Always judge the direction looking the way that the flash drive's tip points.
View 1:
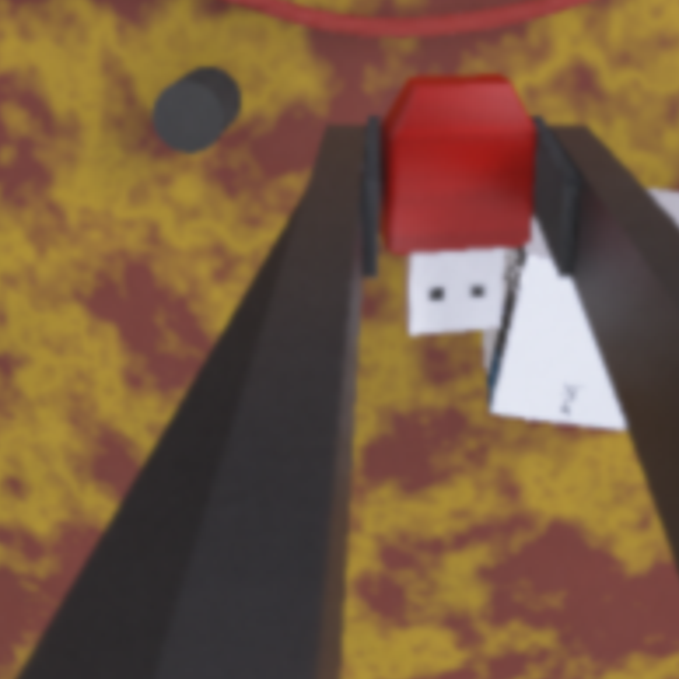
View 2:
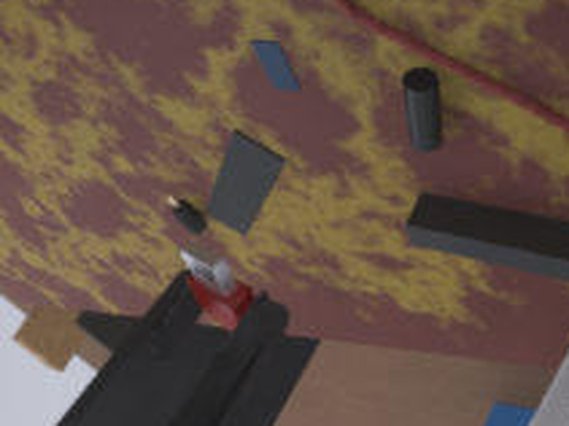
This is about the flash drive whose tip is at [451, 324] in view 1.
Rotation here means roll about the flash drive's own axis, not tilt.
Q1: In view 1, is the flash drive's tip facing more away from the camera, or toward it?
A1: away
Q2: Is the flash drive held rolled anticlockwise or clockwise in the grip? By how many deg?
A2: anticlockwise, 8.5°
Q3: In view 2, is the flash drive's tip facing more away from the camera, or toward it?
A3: toward
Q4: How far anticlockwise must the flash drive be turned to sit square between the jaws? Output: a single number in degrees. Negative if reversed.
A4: -8.5
